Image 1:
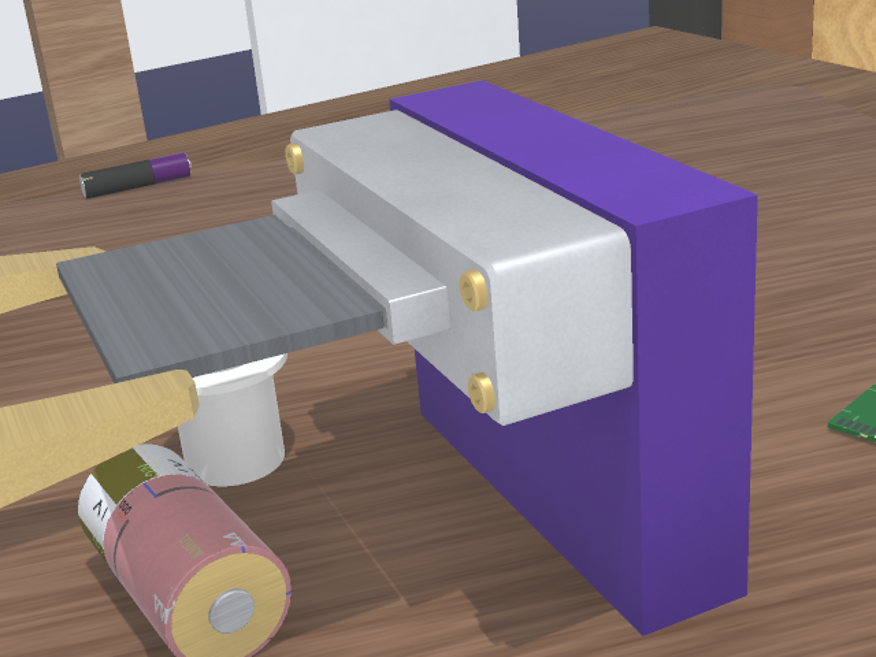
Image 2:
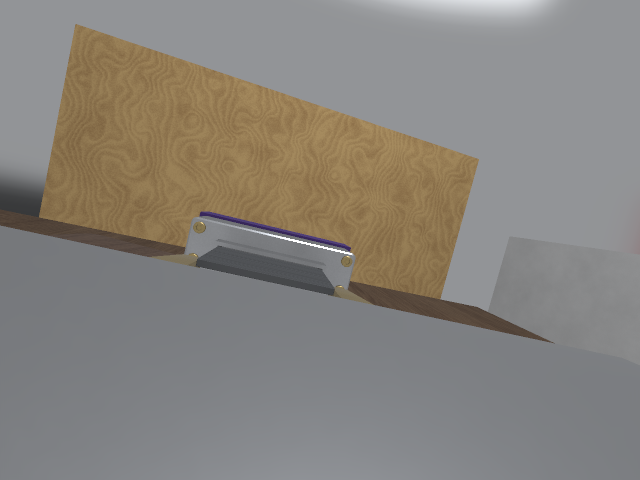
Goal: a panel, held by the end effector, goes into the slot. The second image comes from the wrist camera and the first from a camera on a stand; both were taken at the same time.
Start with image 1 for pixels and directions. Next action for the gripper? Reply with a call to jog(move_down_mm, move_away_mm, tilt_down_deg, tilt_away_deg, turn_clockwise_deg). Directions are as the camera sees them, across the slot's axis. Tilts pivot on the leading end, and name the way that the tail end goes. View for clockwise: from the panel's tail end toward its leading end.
jog(0.0, -0.2, 0, 0, 0)
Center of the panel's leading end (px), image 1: (324, 265)
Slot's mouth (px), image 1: (326, 265)
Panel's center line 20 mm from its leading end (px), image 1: (224, 289)
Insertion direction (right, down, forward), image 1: [0.90, -0.25, 0.35]
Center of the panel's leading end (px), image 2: (270, 261)
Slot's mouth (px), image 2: (270, 260)
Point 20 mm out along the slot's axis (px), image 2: (269, 267)
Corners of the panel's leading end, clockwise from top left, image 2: (217, 246), (321, 269), (320, 275), (216, 252)
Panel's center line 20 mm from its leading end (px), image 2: (269, 267)
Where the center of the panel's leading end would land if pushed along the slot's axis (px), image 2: (270, 260)
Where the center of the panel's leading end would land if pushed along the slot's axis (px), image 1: (326, 265)
